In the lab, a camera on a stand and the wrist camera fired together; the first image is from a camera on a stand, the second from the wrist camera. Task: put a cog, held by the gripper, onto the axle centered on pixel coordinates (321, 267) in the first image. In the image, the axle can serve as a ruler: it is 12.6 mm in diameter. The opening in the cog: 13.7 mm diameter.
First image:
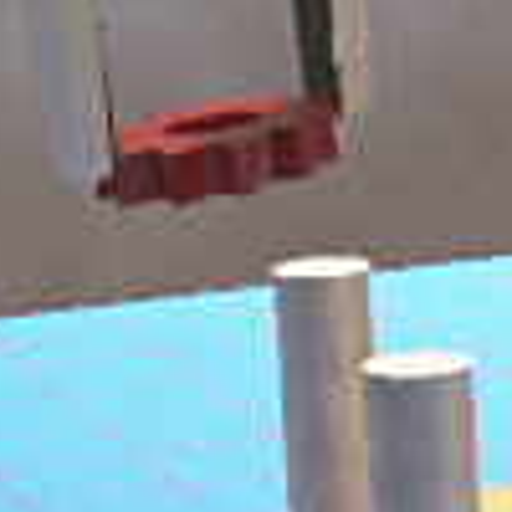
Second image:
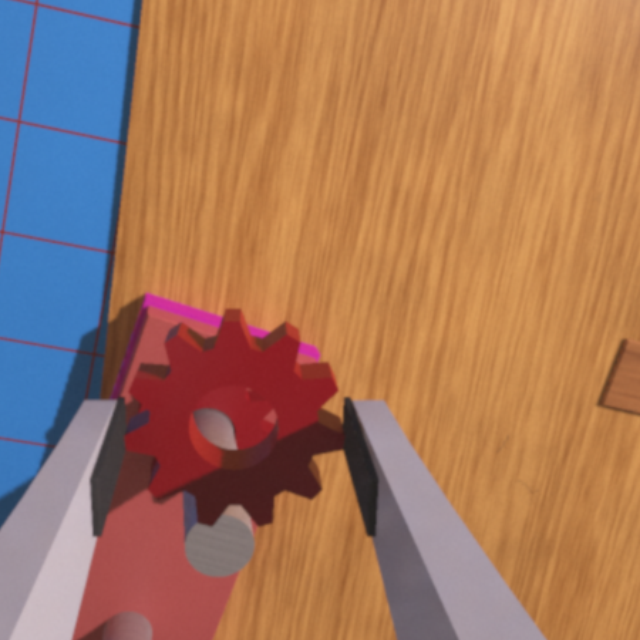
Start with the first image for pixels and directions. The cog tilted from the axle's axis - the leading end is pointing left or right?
right
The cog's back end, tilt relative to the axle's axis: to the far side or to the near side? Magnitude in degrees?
near side, 2.1 degrees
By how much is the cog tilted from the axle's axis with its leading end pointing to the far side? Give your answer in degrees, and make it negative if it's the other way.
2.1
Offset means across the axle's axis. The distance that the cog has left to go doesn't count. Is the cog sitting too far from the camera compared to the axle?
Yes
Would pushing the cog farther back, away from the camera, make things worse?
Yes
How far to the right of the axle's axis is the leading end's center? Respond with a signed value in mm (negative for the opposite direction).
-12.5
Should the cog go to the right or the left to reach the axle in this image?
The right
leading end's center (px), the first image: (220, 174)
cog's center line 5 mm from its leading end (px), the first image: (214, 139)
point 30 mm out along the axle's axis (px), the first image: (306, 42)
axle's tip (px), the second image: (219, 546)
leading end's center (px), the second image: (235, 410)
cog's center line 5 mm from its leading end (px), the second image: (234, 422)
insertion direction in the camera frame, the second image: [-0.08, -0.24, 0.97]
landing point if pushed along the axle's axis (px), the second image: (230, 390)
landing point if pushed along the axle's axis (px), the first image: (224, 235)
